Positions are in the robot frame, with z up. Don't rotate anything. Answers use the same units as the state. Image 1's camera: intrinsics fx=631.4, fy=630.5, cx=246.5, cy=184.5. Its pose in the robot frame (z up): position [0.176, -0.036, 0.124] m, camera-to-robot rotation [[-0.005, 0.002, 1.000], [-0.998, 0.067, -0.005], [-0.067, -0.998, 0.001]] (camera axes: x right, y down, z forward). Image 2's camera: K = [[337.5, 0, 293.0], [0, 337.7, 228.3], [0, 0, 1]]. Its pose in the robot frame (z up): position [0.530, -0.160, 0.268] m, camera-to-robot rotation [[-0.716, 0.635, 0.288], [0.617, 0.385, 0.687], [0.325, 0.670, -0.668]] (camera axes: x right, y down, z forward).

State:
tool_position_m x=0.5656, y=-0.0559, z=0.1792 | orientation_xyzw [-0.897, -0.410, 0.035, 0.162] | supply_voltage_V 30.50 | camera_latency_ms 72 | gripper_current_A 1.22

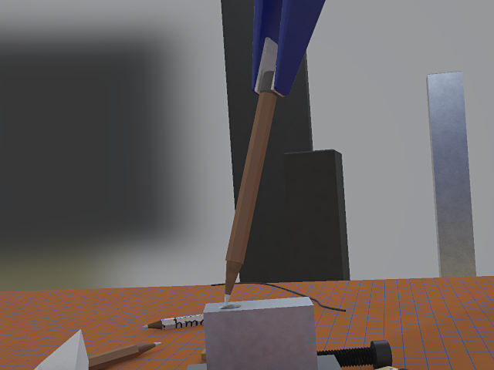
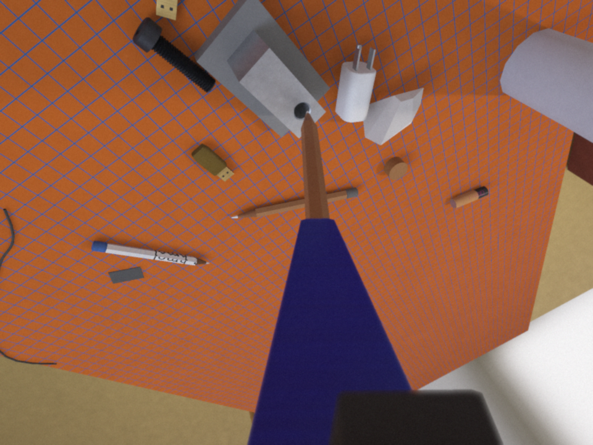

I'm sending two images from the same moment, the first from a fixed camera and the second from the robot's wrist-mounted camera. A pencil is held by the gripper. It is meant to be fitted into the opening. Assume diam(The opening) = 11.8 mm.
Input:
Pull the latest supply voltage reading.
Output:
30.50 V

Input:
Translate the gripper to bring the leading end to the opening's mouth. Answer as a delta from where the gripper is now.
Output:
x=0.0026, y=-0.0024, z=-0.0013

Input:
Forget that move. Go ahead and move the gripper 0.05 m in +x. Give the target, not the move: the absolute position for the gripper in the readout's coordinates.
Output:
x=0.6156, y=-0.0559, z=0.1792
